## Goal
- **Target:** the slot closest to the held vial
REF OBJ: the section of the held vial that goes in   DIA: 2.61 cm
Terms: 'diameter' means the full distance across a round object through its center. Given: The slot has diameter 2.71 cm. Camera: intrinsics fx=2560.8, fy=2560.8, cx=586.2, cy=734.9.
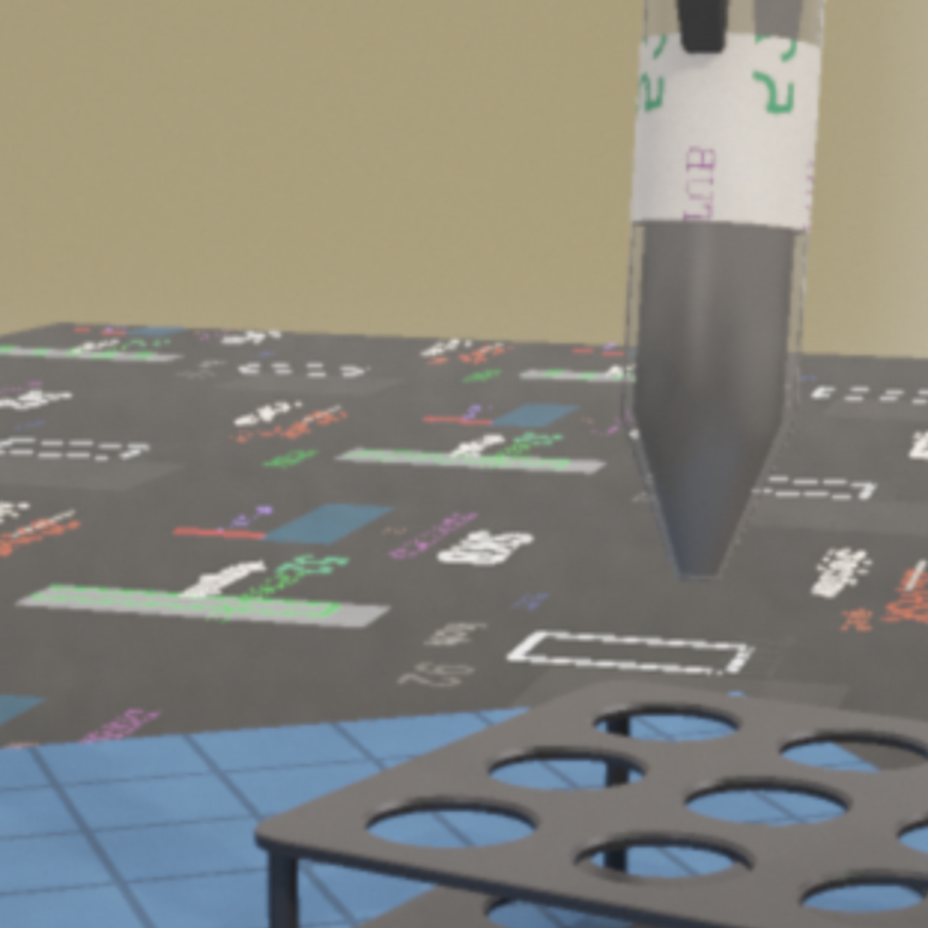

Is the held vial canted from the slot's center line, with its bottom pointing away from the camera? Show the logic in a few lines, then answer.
If it were straight, the held vial would be seen about 79° from end-on
It's seen about 87° from end-on
Its upper end leans 87 - 79 = 8° away from the camera, so its bottom points towards the camera
=> No
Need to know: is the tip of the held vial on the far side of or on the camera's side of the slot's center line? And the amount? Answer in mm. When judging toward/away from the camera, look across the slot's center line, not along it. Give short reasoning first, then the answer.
Bottom at (697, 579), slot at (662, 857)
Gap along the axis ≈ 43.1 mm
Pushed straight in, it lands at (689, 856)
Its miss has a component of 1.8 px away from the camera
Scale that way ≈ 1.96 px/mm
Offset = 1.8 / 1.96 = 0.9 mm
=> 0.9 mm to the far side
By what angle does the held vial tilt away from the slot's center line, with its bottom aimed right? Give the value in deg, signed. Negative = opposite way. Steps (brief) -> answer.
Bottom at (697, 579)
50 mm back along its center line: (719, 238)
If it were straight, that would be at (707, 238)
The difference has a component of 12.0 px right
At about 6.9 px/mm, that's 12.0 / 6.9 = 1.7 mm
Its upper end leans asin(1.7 / 50) = 2° that way, so its bottom points left
=> -2
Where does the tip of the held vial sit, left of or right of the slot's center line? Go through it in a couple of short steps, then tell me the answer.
Bottom at (697, 579), slot at (662, 857)
Gap along the axis ≈ 43.1 mm
Pushed straight in, it lands at (689, 856)
Its miss has a component of 27.3 px right
Scale that way ≈ 6.55 px/mm
Offset = 27.3 / 6.55 = 4.2 mm
=> Right
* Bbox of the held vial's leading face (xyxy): [675, 578, 719, 581]
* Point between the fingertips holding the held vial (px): (741, 55)
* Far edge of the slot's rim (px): (663, 832)
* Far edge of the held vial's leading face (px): (697, 578)
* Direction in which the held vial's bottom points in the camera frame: [-0.06, 0.99, 0.12]
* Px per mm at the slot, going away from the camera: 2.0
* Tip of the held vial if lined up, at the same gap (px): (669, 580)
